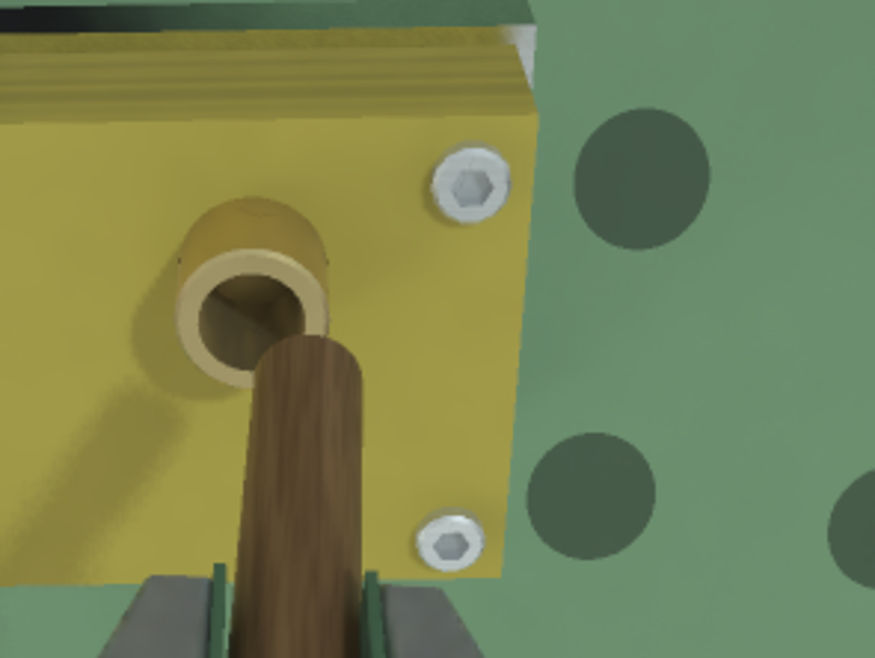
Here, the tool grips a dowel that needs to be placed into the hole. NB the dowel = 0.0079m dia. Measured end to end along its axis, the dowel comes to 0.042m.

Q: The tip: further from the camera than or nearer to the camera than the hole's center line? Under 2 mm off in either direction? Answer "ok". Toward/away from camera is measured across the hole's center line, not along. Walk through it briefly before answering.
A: Tip at (308, 382), hole at (252, 323)
Gap along the axis ≈ 20.7 mm
Pushed straight in, it lands at (303, 255)
Its miss has a component of 67.5 px nearer to the camera
Scale that way ≈ 11.02 px/mm
Offset = 67.5 / 11.02 = 6.1 mm
=> Nearer
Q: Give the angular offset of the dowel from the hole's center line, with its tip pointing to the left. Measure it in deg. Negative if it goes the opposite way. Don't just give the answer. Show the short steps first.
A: Tip at (308, 382)
20 mm back along its center line: (299, 551)
If it were straight, that would be at (313, 541)
The difference has a component of 14.4 px to the left
At about 15.79 px/mm, that's 14.4 / 15.79 = 0.9 mm
Its rear end leans asin(0.9 / 20) = 3° that way, so its tip points to the right
=> -3
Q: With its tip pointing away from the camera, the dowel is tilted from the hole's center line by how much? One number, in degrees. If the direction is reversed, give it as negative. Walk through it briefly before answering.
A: Tip at (308, 382)
20 mm back along its center line: (299, 551)
If it were straight, that would be at (313, 541)
The difference has a component of 10.7 px further from the camera
At about 12.93 px/mm, that's 10.7 / 12.93 = 0.8 mm
Its rear end leans asin(0.8 / 20) = 2° that way, so its tip points nearer to the camera
=> -2
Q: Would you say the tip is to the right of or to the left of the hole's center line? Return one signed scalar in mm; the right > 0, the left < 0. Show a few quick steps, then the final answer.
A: Tip at (308, 382), hole at (252, 323)
Gap along the axis ≈ 20.7 mm
Pushed straight in, it lands at (303, 255)
Its miss has a component of 52.2 px to the right
Scale that way ≈ 12.04 px/mm
Offset = 52.2 / 12.04 = 4.3 mm
=> 4.3
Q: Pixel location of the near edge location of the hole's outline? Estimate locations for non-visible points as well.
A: (251, 273)
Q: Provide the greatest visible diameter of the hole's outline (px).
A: 108 px
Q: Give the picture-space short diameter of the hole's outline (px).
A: 97 px
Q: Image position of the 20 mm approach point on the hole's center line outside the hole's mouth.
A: (249, 450)
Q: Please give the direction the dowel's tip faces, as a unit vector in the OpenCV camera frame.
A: [0.04, -0.66, 0.75]
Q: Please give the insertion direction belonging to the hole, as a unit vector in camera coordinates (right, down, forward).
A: [-0.01, -0.63, 0.77]
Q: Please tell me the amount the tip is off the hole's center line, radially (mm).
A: 7.5 mm
